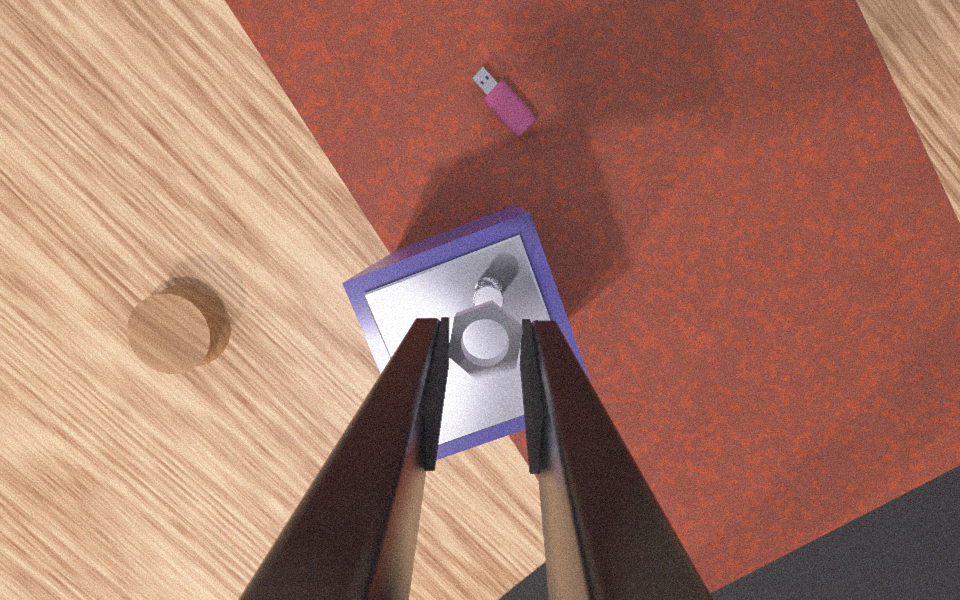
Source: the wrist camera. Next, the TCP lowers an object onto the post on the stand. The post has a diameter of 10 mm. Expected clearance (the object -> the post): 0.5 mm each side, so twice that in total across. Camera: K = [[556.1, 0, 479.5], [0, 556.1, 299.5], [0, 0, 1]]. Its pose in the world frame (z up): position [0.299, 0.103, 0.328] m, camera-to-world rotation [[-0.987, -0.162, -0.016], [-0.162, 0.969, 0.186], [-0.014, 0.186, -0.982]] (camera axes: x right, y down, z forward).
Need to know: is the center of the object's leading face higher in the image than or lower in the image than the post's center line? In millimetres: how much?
0.6 mm lower
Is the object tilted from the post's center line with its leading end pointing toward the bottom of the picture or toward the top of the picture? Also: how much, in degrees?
5° down
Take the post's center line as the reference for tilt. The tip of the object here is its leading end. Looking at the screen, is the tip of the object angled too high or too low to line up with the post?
Too low
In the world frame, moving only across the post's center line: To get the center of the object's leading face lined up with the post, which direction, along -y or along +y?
-y
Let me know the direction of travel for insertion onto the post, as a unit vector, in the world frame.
[0.00, 0.00, -1.00]
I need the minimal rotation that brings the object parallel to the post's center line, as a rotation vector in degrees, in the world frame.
[-5, -1, 0]
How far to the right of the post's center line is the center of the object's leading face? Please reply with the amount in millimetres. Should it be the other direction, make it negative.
-0.8
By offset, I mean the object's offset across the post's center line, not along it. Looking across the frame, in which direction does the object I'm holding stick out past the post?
To the left.
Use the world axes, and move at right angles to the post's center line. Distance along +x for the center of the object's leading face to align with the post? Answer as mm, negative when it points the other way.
-0.7
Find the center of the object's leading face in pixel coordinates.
(485, 336)
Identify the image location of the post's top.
(488, 300)
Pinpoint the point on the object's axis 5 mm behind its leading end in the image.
(485, 340)
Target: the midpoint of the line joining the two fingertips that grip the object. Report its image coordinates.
(485, 341)
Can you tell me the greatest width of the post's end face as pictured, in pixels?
30
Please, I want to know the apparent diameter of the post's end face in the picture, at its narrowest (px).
29
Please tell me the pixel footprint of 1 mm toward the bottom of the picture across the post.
3.0
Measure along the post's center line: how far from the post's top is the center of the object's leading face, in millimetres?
Unclear from nearly end-on: probably 37 to 56 mm. A look from the side would settle it.
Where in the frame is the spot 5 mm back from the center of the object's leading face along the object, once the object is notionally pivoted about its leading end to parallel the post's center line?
(485, 342)
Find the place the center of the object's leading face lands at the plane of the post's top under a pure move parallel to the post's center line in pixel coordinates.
(485, 302)
